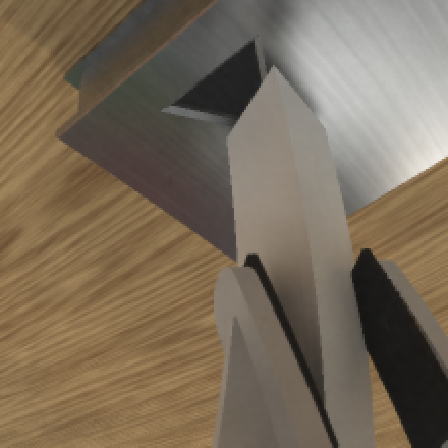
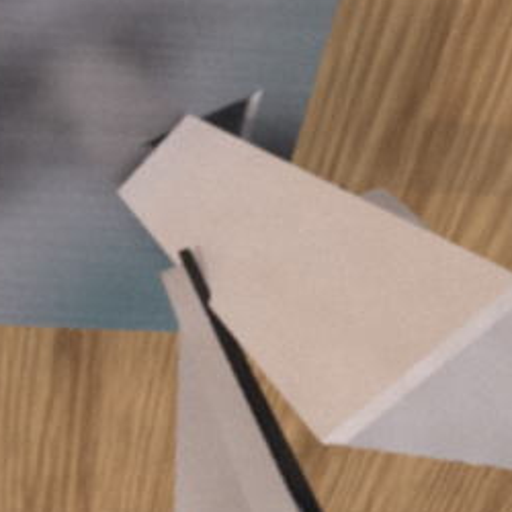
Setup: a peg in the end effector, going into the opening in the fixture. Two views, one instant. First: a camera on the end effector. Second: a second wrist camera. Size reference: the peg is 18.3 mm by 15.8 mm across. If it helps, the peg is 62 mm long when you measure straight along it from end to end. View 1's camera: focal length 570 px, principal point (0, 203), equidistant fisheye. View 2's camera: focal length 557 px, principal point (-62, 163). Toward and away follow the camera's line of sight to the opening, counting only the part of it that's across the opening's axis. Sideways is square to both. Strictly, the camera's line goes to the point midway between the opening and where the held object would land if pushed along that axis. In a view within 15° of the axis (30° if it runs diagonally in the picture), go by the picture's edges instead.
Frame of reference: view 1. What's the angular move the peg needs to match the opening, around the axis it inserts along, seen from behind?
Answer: 26 degrees clockwise

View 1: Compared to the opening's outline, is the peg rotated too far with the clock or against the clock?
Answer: against

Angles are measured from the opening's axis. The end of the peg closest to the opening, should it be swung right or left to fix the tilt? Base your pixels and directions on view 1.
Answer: It should be swung left.

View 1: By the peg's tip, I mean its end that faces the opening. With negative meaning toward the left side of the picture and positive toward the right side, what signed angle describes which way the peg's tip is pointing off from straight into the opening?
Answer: +3°

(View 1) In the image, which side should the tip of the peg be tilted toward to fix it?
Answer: Left

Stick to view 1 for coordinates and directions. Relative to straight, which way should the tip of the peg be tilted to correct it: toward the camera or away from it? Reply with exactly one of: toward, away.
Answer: away

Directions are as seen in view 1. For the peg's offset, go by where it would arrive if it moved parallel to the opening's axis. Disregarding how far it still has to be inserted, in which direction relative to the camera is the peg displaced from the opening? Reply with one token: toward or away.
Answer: away

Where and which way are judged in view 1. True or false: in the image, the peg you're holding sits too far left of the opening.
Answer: False

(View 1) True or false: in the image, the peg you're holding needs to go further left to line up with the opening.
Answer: True
